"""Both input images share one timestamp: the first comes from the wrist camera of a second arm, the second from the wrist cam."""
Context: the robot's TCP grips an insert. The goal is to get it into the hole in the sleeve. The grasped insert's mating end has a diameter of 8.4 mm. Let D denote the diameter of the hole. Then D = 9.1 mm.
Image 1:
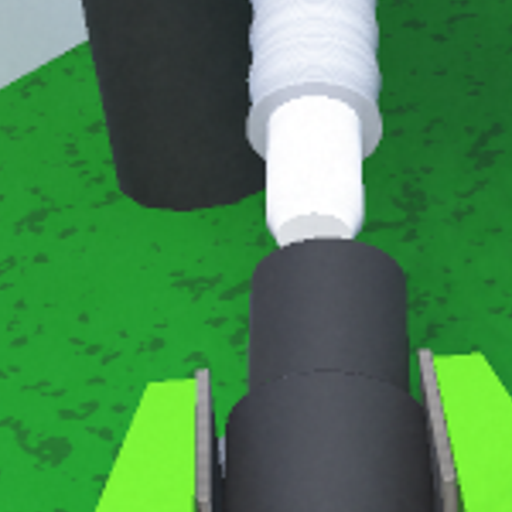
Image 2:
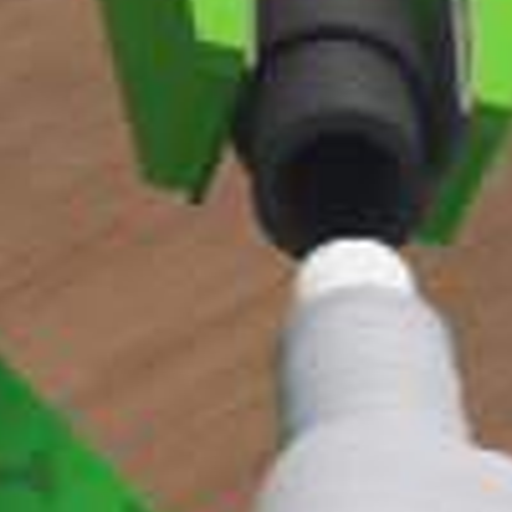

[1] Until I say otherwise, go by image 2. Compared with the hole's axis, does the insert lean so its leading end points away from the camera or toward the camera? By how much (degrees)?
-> Toward, 1 deg
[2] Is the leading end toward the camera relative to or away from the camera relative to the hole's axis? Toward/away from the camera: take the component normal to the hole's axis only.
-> Away
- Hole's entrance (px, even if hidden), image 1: (328,286)
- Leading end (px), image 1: (314,236)
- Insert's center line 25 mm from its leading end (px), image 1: (314,31)
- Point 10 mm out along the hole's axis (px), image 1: (328,192)
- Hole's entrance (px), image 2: (339,190)
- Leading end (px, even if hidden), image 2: (350,282)
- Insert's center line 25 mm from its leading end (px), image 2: (374,458)
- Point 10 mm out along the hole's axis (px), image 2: (347,248)
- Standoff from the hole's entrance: 0.8 cm
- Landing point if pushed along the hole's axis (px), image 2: (344,235)
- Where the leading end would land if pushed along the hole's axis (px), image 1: (314,311)
